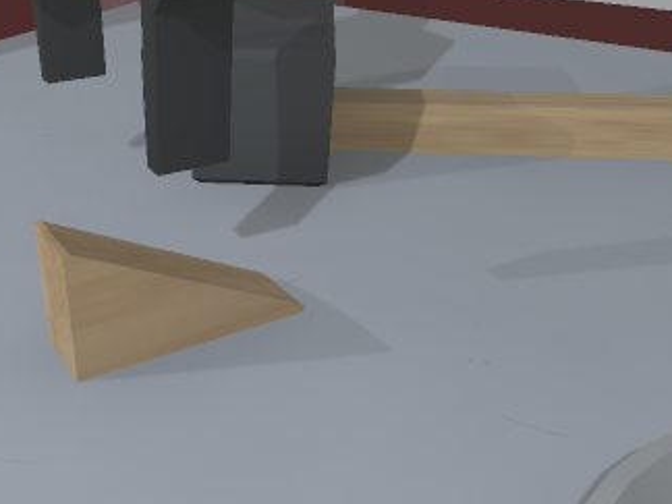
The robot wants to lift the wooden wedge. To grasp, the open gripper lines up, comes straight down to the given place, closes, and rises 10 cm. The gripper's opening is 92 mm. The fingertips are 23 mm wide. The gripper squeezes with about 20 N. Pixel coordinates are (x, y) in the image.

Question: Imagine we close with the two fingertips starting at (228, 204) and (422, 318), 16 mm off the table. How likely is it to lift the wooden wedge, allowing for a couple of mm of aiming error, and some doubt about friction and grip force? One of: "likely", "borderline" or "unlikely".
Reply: unlikely
